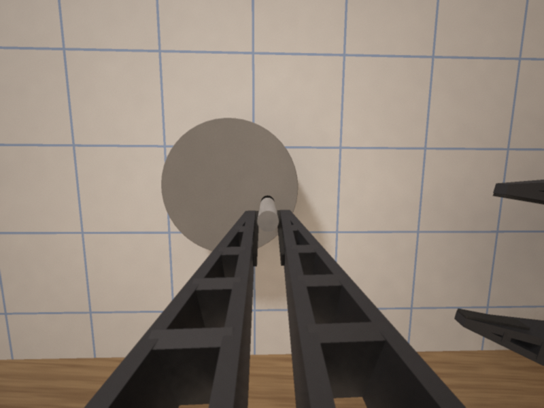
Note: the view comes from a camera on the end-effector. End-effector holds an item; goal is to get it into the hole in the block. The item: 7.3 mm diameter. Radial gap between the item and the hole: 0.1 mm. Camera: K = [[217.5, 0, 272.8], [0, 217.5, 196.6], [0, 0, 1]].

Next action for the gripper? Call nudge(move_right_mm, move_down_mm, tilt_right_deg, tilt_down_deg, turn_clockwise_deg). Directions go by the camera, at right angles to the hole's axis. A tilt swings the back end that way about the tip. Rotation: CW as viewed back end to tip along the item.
nudge(0.0, 0.0, 0, 0, 0)
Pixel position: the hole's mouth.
[267, 202]
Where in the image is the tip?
[267, 204]
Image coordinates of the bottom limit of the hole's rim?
[267, 208]
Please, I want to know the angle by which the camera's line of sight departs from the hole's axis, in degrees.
8
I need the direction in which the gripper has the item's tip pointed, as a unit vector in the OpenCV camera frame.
[-0.03, -0.12, 0.99]
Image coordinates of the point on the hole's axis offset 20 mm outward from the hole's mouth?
[267, 208]
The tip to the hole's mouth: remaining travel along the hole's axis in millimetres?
Can't tell exactly when looking along the axis: about 4 to 17 mm. A side view would help.
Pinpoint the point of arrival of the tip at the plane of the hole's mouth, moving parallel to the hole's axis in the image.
[267, 202]
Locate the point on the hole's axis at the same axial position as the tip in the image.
[267, 204]
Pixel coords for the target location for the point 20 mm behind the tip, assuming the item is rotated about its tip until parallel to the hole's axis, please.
[267, 212]
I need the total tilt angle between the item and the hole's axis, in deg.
0
